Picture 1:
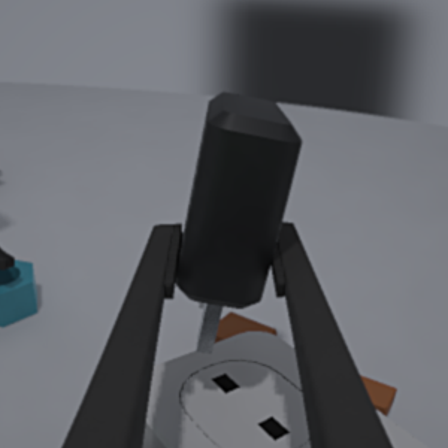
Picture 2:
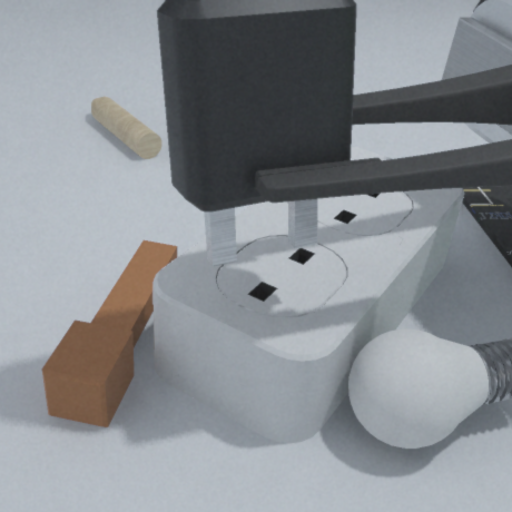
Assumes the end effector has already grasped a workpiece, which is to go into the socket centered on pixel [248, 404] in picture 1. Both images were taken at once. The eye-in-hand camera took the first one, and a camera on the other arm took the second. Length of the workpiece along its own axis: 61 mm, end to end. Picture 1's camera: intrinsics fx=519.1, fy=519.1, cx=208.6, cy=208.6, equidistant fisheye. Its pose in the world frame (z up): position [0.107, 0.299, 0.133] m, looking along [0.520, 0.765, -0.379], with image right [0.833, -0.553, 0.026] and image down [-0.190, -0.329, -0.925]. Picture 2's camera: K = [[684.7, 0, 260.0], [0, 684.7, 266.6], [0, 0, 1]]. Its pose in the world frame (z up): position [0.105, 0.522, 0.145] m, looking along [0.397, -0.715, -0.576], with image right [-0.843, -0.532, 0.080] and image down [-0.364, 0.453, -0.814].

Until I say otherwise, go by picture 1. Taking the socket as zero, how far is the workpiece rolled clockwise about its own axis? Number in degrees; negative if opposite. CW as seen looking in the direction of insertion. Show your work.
Across its tip, its midline runs from (197, 323) to (211, 325)
Matched to the socket, that would run from (198, 325) to (210, 323)
So it's rolled about 35° clockwise
So: 35

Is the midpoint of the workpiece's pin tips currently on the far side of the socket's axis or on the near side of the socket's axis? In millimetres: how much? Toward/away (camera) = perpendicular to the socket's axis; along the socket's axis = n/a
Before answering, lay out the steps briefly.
Picture 1: tip at (204, 324), socket at (248, 404)
Picture 2: tip at (263, 253), socket at (283, 272)
Let g be the gap along the axis, d the offset away from picture 1's camera, and s the offset to the right in picture 1
s ≈ -13.3 mm
In picture 1 it looks 21.1 mm out along the axis: 0.72 g + 0.69 d + 0.04 s = 21.1
In picture 2 it looks 4.3 mm out along the axis: 0.81 g - 0.25 d + 0.52 s = 4.3
Solving: g = 17.8 mm, d = 12.8 mm
So: 12.8 mm to the far side

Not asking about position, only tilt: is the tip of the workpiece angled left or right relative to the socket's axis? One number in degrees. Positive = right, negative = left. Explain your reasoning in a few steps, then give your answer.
Tip at (204, 324)
50 mm back along its center line: (243, 150)
If it were straight, that would be at (209, 148)
The difference has a component of 33.9 px right
At about 4.18 px/mm, that's 33.9 / 4.18 = 8.1 mm
Its back end leans asin(8.1 / 50) = 9° that way, so its tip points left
So: -9

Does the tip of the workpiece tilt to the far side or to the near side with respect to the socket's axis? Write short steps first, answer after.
If it were straight, the workpiece would be seen about 55° from end-on
It's seen about 58° from end-on
Its back end leans 58 - 55 = 3° to the far side, so its tip points to the near side
So: near side

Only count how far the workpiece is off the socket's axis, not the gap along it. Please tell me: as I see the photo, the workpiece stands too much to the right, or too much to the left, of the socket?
Too much to the left

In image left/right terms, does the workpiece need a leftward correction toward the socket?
No

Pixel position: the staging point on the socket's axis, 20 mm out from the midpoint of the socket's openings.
(253, 348)

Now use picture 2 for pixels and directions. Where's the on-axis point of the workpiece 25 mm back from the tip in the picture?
(261, 157)

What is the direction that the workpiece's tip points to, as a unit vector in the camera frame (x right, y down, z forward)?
[0.02, 0.89, 0.46]

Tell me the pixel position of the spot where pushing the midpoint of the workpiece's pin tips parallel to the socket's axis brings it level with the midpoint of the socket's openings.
(257, 308)

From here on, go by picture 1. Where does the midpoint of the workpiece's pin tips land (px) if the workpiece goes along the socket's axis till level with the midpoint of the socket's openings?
(203, 373)
